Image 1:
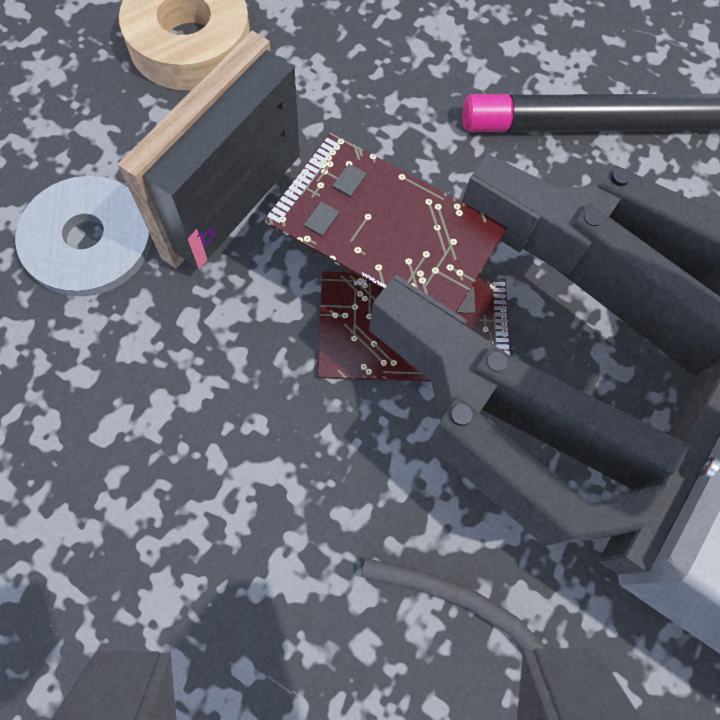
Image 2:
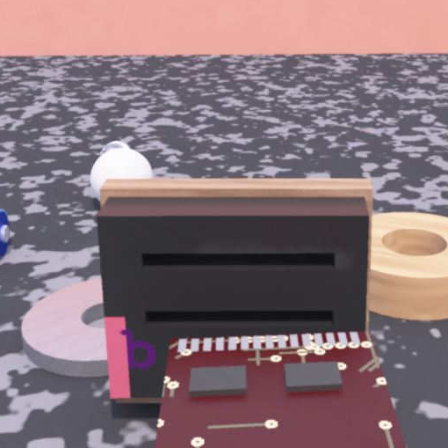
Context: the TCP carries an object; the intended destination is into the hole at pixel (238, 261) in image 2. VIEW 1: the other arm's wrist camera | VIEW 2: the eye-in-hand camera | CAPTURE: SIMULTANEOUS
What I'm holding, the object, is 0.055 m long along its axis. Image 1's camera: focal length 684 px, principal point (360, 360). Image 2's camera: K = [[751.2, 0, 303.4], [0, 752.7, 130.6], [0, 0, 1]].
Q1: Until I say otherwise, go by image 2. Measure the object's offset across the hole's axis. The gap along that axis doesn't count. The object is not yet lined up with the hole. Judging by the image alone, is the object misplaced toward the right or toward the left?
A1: Toward the right
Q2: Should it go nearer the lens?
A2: Yes
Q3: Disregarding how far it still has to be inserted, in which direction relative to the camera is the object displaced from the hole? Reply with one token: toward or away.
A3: away
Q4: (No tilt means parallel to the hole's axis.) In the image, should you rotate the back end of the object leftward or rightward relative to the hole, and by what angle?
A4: Leftward, 4°
